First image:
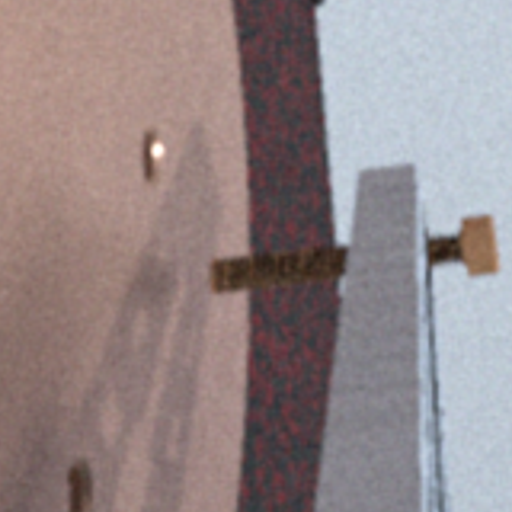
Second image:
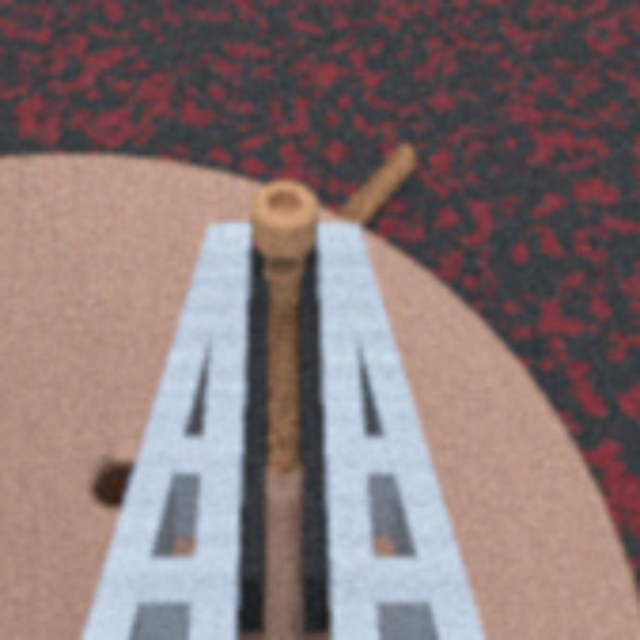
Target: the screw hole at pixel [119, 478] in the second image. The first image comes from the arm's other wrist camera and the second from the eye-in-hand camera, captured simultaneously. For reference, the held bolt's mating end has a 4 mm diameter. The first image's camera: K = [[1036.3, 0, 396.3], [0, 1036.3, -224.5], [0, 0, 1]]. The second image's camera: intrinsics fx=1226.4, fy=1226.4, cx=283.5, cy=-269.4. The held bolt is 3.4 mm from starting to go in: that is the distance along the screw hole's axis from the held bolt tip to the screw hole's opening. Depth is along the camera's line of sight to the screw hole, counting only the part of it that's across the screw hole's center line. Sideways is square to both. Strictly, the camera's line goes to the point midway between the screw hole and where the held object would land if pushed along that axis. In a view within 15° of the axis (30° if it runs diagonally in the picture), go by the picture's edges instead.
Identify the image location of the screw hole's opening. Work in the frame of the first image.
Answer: (152, 157)

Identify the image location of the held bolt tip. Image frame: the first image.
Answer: (213, 276)

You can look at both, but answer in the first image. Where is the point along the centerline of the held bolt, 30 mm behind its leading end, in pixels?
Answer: (473, 246)

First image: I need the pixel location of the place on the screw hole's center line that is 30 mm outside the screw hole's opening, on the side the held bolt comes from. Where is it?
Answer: (423, 124)

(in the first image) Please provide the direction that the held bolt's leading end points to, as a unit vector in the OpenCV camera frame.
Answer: [-0.99, 0.14, 0.05]

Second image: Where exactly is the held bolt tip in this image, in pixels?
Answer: (283, 460)

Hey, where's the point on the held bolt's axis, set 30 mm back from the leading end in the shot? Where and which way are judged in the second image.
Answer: (284, 224)

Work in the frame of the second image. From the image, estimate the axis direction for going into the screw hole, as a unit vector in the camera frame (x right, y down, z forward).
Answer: [0.00, 0.94, 0.35]

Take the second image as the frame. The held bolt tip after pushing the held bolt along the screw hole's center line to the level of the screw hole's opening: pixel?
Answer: (283, 484)

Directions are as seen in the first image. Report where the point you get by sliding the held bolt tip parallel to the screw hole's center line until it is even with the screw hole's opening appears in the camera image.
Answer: (184, 280)

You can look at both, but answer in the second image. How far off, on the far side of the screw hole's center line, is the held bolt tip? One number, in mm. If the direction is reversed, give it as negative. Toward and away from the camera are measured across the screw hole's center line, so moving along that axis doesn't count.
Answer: -2.2

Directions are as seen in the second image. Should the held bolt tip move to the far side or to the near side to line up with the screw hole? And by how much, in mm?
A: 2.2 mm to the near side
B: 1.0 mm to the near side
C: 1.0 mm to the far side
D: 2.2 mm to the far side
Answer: D

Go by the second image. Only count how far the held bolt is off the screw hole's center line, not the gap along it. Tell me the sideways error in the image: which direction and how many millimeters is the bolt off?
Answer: Right, 16.9 mm

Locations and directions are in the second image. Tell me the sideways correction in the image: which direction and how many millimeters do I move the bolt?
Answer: Left, 16.9 mm
